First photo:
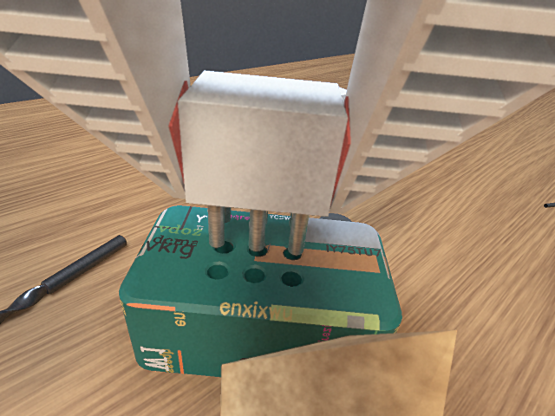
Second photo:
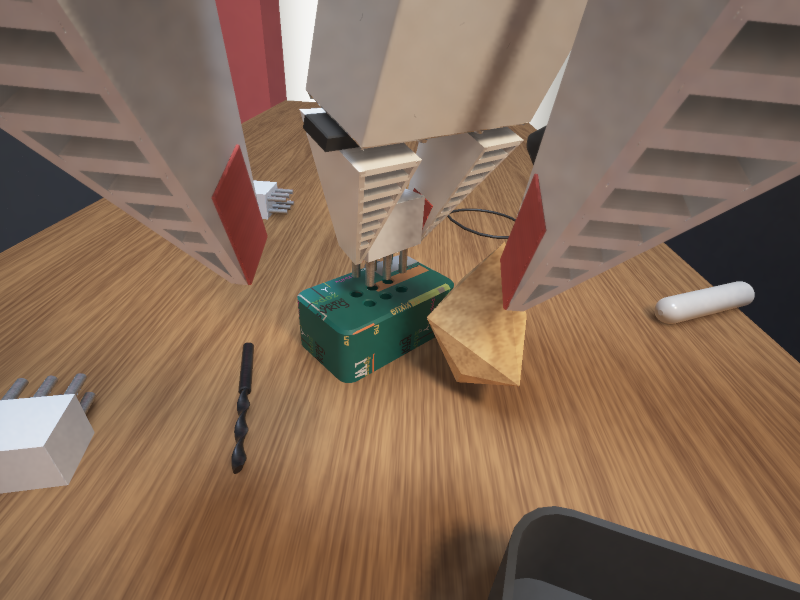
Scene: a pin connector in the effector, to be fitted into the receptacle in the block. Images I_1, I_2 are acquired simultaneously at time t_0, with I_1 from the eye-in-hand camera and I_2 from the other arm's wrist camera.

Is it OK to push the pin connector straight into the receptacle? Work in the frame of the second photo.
Yes. It's lined up and straight, so guide it straight in.
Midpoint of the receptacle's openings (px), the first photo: [256, 260]
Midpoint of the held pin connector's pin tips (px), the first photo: [258, 233]
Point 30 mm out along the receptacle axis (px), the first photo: [261, 184]
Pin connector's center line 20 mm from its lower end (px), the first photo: [261, 179]
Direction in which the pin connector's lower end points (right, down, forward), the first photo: [-0.08, 0.82, 0.57]
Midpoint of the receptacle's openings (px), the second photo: [379, 291]
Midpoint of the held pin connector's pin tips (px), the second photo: [379, 273]
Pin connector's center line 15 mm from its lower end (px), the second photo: [380, 249]
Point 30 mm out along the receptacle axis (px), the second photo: [380, 244]
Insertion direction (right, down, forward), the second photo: [-0.06, 0.84, 0.55]
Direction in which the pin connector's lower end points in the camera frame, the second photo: [-0.05, 0.84, 0.54]
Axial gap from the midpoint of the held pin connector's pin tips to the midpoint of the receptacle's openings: 11.8 mm
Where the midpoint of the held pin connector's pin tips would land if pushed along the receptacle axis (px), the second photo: [379, 291]
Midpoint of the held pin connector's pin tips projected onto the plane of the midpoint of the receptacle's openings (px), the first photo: [256, 260]
